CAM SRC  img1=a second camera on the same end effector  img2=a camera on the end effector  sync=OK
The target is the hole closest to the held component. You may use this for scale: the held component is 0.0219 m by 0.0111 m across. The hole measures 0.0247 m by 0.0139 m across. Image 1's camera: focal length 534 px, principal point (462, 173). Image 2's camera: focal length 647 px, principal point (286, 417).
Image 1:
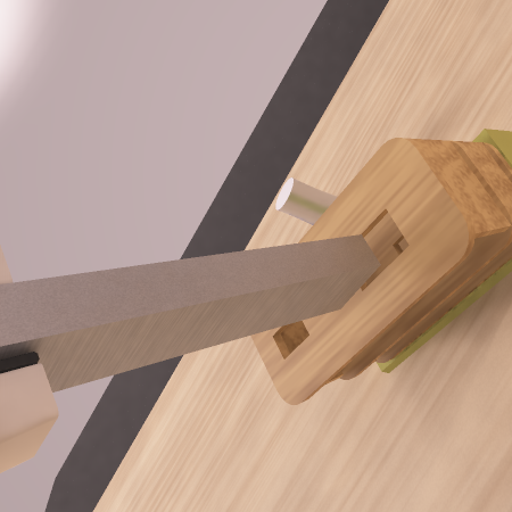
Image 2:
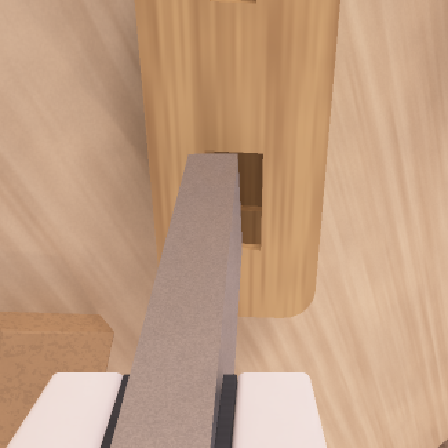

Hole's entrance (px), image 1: (373, 250)
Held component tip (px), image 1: (350, 272)
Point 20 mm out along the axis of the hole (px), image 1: (324, 260)
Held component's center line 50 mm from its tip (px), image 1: (183, 308)
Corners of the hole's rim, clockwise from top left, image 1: (385, 208), (409, 245), (362, 291), (341, 255)
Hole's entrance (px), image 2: (234, 202)
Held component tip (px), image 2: (216, 201)
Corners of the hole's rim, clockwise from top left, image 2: (204, 150), (263, 153), (260, 249), (207, 247)
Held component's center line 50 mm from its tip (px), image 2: (200, 313)
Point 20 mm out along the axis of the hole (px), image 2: (228, 237)
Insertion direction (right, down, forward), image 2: [0.00, -0.65, 0.76]
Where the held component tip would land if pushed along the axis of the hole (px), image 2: (219, 186)
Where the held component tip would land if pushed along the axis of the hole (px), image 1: (372, 267)
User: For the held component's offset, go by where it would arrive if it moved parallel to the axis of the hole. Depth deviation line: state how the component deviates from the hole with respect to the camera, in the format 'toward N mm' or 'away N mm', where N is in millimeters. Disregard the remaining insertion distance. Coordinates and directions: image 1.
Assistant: away 2.0 mm
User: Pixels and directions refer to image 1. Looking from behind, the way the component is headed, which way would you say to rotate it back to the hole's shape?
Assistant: Clockwise.
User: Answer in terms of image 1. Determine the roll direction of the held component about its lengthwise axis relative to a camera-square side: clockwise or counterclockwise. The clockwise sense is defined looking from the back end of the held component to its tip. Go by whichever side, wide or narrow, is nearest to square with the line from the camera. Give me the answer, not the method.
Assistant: Counterclockwise
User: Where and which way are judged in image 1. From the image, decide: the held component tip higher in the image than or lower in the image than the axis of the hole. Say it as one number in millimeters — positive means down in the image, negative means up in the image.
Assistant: +4.9
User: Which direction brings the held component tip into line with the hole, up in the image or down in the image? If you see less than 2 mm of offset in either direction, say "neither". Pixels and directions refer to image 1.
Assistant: Up
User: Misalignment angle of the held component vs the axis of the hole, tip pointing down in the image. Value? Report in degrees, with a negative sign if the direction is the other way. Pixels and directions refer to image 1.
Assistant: +1
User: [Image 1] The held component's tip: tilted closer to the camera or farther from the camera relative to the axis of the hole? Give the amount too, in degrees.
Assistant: Closer, 1°
